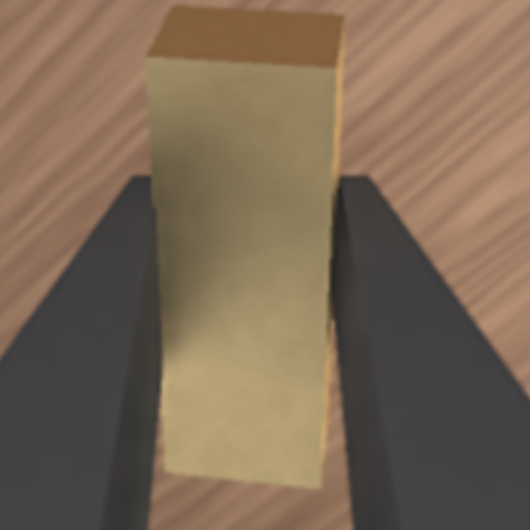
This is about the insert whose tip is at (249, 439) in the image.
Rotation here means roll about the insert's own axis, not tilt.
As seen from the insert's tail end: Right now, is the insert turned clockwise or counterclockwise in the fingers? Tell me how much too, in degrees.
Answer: Clockwise, 8°
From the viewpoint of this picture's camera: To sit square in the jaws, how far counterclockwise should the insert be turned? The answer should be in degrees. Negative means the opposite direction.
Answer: 8
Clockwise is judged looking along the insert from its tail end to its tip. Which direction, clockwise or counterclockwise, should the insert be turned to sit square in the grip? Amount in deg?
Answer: Counterclockwise, 8°
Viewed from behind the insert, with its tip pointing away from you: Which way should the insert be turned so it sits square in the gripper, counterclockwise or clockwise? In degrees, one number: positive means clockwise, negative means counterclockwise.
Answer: -8
